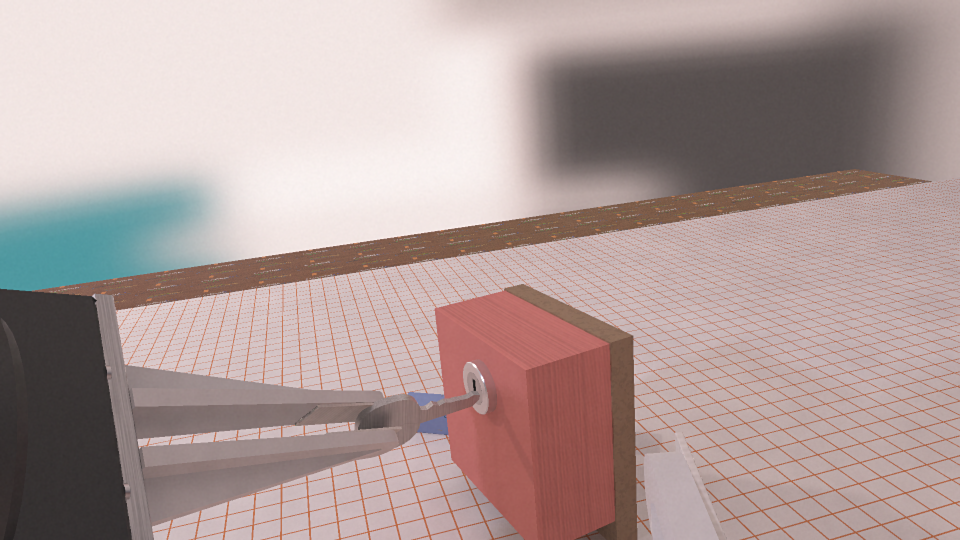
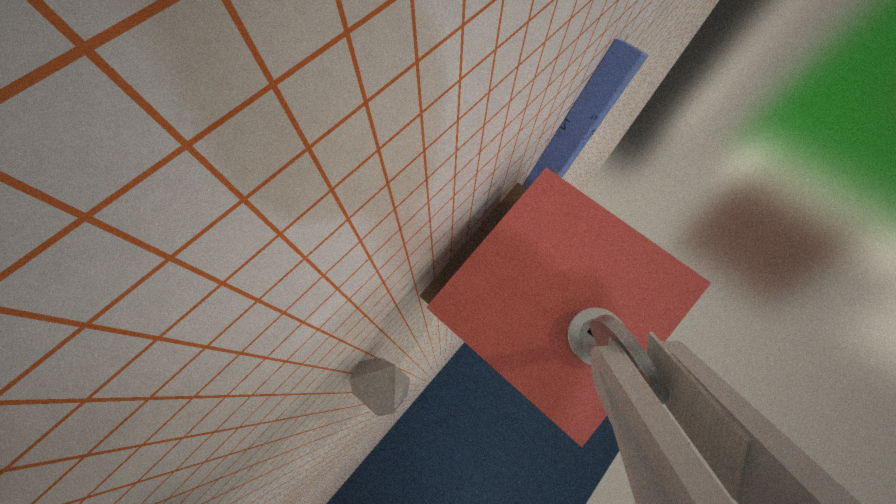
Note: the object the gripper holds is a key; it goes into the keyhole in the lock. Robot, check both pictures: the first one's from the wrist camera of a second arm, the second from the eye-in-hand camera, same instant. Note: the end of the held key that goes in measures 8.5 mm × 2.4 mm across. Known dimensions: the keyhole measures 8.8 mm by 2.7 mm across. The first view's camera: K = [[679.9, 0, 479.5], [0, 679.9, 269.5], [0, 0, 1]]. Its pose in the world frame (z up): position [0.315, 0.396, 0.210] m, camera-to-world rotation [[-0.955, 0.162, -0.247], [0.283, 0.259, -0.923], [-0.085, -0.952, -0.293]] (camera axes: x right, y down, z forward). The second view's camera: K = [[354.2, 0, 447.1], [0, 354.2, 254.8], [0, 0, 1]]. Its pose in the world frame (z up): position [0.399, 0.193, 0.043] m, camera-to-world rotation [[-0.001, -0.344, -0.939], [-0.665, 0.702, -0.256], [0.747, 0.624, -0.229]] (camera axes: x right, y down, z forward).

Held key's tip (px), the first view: (478, 395)
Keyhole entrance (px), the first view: (474, 388)
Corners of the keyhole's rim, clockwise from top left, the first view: (472, 378), (475, 380), (477, 398), (474, 396)
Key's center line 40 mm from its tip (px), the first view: (388, 424)
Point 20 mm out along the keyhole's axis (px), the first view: (432, 401)
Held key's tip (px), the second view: (588, 350)
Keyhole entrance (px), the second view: (597, 336)
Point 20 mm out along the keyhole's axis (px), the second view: (614, 337)
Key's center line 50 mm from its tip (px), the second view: (639, 361)
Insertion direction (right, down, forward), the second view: [0.13, 0.20, 0.97]
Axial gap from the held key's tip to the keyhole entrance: 1.8 mm
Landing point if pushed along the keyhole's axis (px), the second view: (587, 350)
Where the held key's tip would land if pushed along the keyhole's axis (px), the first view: (482, 393)
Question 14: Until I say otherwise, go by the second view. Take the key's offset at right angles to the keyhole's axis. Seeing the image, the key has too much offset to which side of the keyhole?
The left
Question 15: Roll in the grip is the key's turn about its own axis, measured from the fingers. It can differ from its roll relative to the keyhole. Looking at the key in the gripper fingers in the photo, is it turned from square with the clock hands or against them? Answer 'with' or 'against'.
against
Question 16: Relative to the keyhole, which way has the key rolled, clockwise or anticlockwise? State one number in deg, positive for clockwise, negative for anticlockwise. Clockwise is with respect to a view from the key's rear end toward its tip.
20
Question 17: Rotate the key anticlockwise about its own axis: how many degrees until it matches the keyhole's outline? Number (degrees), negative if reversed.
20
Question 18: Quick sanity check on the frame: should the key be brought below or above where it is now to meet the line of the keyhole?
Above
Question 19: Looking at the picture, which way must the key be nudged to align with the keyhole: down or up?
Up
